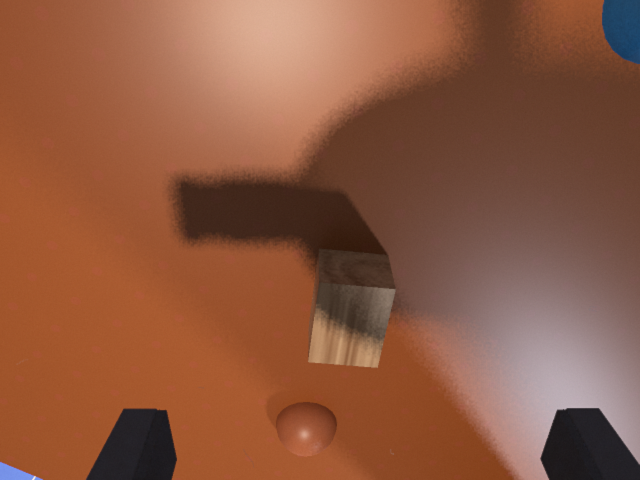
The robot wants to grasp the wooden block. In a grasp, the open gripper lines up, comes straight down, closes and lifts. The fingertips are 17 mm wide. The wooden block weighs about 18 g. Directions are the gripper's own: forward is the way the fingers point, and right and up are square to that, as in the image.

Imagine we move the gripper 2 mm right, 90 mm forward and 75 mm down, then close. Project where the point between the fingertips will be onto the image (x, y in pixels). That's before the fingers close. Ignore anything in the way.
(343, 379)

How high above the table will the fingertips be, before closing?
18 mm

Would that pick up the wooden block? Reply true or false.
false
